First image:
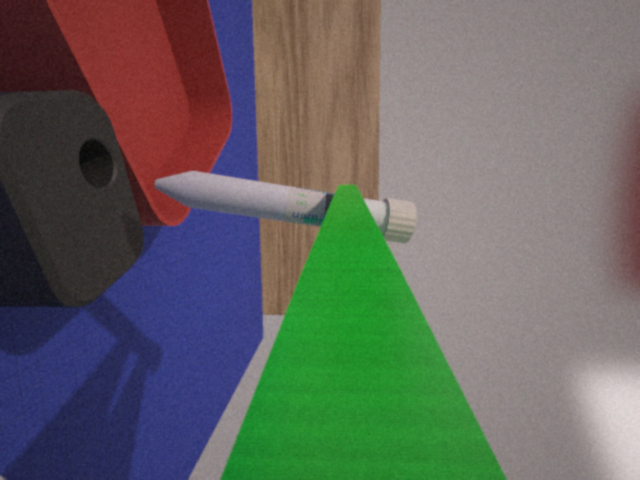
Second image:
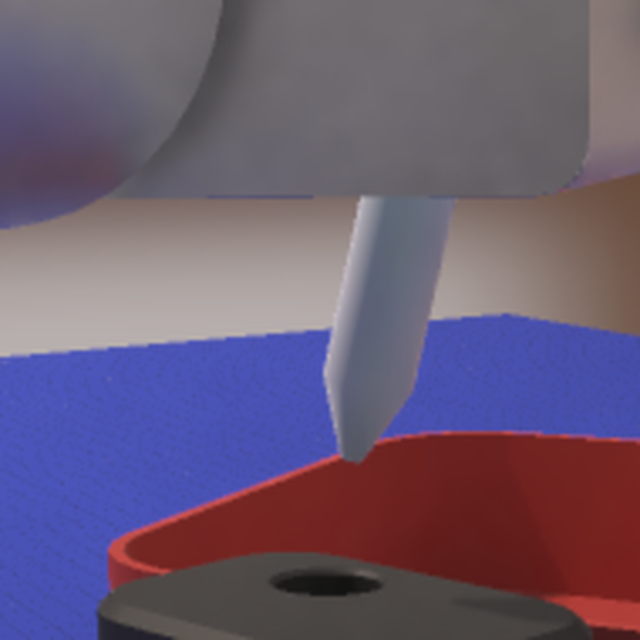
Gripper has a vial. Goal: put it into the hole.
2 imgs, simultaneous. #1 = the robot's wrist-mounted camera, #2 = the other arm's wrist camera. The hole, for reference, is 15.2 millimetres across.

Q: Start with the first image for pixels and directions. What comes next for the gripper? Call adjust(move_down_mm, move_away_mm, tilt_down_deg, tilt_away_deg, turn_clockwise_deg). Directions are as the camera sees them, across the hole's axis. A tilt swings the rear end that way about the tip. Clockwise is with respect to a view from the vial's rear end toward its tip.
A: adjust(-6.5, 0.0, -10, -9, 0)
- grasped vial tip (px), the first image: (156, 183)
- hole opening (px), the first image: (99, 164)
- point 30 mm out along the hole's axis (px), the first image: (189, 162)
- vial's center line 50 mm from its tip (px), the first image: (308, 207)
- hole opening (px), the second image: (328, 581)
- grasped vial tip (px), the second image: (351, 458)
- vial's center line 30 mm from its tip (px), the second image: (398, 242)
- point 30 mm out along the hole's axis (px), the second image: (324, 367)
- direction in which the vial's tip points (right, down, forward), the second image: [-0.16, 0.95, 0.26]
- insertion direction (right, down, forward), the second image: [0.04, 0.99, 0.15]
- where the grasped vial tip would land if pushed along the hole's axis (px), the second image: (353, 591)
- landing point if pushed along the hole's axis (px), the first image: (102, 184)
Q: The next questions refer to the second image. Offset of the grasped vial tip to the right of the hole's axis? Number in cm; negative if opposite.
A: 0.34
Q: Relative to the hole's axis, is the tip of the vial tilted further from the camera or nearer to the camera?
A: further
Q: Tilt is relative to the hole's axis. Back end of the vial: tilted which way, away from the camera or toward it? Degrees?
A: Toward the camera, 4°
